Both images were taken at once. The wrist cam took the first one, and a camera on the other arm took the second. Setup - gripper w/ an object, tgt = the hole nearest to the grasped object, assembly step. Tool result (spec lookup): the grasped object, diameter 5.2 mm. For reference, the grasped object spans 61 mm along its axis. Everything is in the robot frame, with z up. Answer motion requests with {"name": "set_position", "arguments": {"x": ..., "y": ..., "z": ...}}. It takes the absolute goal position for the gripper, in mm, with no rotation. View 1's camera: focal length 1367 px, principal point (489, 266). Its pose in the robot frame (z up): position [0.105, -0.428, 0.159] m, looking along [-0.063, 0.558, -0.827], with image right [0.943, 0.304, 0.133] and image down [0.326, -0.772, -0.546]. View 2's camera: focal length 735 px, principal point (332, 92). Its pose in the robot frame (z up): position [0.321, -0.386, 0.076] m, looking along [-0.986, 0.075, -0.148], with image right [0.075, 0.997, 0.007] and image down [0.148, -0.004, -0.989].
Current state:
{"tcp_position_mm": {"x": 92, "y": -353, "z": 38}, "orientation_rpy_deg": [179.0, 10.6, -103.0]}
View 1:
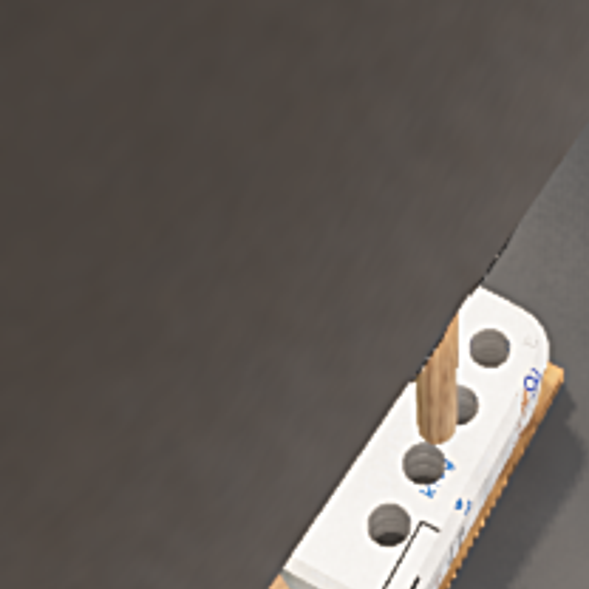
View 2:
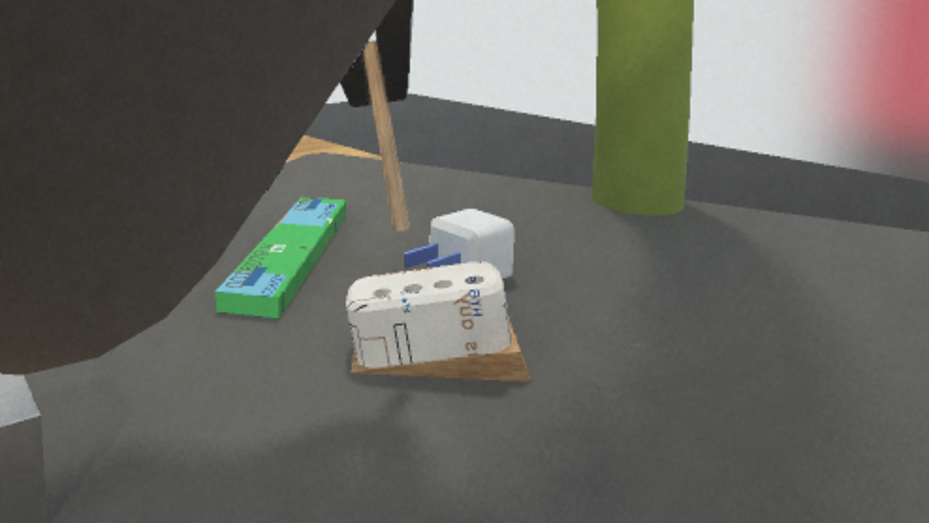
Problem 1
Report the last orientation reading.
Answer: [179.0, 10.6, -103.0]
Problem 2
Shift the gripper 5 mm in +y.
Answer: {"name": "set_position", "arguments": {"x": 92, "y": -348, "z": 38}}
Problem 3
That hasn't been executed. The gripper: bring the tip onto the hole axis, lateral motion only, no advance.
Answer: {"name": "set_position", "arguments": {"x": 90, "y": -353, "z": 38}}
